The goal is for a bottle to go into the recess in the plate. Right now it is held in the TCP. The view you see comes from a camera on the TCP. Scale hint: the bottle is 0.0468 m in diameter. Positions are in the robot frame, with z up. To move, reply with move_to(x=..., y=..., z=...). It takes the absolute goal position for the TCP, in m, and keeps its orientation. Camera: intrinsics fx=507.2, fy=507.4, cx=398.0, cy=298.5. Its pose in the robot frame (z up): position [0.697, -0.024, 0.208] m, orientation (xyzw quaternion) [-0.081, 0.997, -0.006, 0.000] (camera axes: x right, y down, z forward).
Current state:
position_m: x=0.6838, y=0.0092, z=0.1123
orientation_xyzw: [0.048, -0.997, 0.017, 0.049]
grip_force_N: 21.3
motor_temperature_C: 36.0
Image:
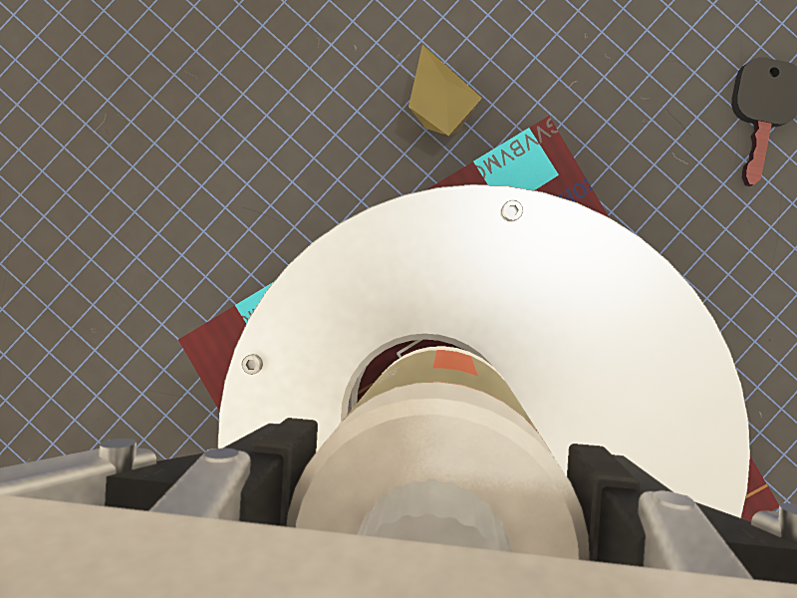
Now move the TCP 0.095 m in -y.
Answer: move_to(x=0.6838, y=-0.0858, z=0.1123)
